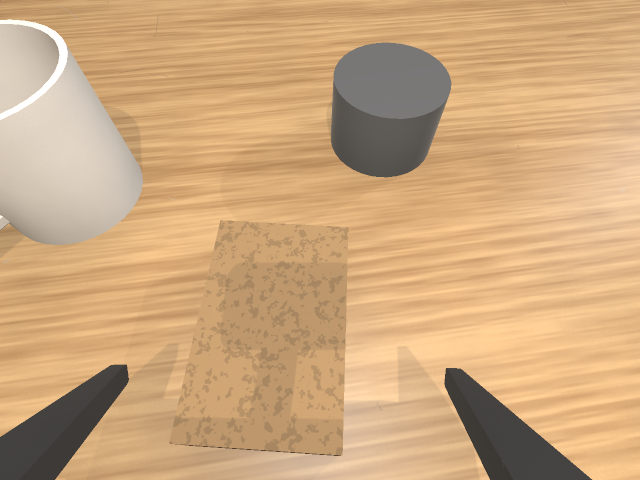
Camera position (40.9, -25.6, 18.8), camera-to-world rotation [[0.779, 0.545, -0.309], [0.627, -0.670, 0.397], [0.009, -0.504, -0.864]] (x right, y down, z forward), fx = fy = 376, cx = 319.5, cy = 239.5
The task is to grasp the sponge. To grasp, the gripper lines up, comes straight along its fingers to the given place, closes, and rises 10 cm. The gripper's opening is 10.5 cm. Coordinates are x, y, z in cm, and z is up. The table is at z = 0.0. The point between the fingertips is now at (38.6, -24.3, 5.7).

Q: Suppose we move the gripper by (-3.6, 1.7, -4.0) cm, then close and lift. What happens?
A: It's held firmly, and lifts cleanly.

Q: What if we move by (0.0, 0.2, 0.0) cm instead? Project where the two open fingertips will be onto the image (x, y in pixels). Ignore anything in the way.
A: (132, 367) and (447, 371)
